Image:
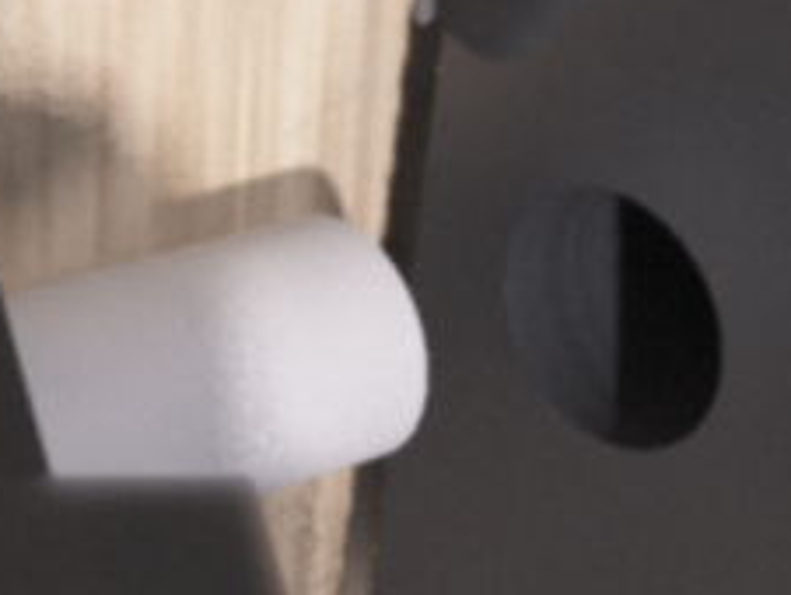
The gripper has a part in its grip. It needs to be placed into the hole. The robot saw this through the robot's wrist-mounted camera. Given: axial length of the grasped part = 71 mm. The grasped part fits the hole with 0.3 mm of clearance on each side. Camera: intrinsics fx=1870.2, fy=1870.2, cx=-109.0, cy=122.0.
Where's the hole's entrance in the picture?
(607, 318)

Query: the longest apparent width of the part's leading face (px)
251 px

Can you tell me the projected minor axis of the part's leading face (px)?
149 px

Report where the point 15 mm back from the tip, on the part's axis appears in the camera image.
(198, 377)

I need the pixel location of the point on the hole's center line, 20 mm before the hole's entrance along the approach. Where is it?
(417, 383)

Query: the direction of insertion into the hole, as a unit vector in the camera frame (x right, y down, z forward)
[0.88, -0.20, 0.44]

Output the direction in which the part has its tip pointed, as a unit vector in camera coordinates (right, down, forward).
[0.89, -0.19, 0.42]

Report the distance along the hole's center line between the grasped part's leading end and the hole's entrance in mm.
12 mm

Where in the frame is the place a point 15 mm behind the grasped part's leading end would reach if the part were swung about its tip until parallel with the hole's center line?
(200, 379)

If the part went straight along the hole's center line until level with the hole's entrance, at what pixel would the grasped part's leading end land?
(450, 298)

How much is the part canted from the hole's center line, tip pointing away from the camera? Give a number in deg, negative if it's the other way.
-0.9

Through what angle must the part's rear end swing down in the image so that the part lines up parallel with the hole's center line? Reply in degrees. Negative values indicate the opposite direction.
0.9

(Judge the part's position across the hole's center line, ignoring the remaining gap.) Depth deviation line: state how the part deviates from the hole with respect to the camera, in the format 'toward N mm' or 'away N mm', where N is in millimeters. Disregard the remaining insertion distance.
away 16 mm

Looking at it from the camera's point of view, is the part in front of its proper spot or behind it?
behind

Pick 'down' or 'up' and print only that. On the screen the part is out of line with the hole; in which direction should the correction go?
down

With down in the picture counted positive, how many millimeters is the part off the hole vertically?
-6 mm
